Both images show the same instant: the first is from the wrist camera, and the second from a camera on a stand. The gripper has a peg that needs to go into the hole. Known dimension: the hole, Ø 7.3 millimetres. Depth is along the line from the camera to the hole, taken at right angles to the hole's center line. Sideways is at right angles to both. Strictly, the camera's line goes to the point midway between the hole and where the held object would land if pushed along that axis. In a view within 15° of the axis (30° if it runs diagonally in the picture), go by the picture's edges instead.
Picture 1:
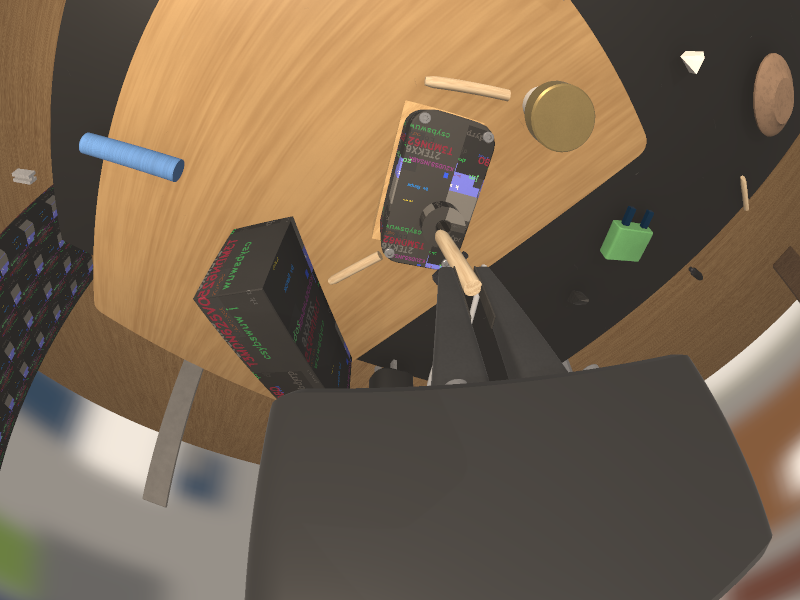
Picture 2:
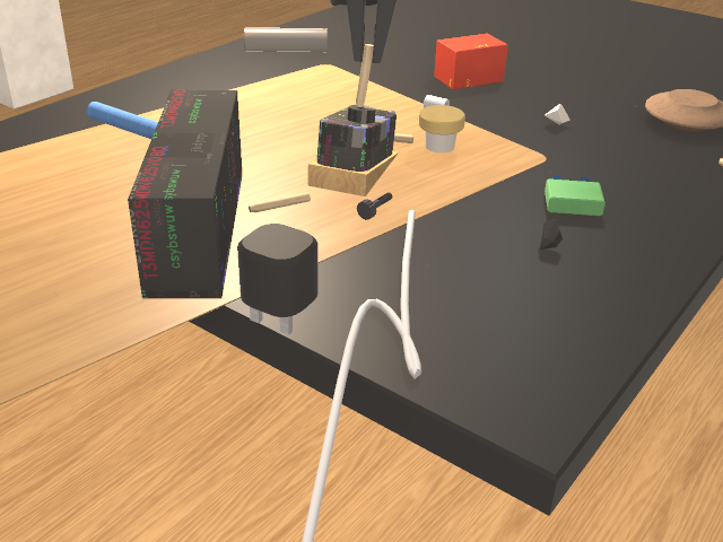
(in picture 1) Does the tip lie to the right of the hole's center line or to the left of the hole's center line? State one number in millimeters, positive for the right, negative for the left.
-3.1

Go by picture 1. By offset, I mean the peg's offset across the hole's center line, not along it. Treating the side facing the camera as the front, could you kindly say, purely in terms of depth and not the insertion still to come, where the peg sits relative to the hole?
Behind it

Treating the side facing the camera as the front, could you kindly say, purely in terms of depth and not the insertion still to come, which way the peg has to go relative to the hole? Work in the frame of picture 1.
Toward the front

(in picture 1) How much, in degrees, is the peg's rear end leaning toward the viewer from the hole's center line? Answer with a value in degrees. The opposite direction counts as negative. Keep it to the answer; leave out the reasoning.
-4

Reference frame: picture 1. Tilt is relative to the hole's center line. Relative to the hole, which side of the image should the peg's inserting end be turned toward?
Right

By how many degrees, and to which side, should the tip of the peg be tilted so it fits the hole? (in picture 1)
3° to the right
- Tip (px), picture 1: (440, 234)
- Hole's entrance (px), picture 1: (444, 228)
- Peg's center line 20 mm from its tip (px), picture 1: (452, 253)
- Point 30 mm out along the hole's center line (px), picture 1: (458, 254)
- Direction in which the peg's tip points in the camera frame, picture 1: [-0.15, -0.58, 0.80]
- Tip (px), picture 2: (359, 106)
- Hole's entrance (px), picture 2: (362, 107)
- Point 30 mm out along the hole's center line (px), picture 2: (365, 68)
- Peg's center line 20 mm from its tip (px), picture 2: (363, 80)
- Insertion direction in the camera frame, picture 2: [-0.09, 0.93, 0.37]
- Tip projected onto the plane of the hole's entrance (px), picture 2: (359, 108)
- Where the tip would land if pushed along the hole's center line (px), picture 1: (439, 233)
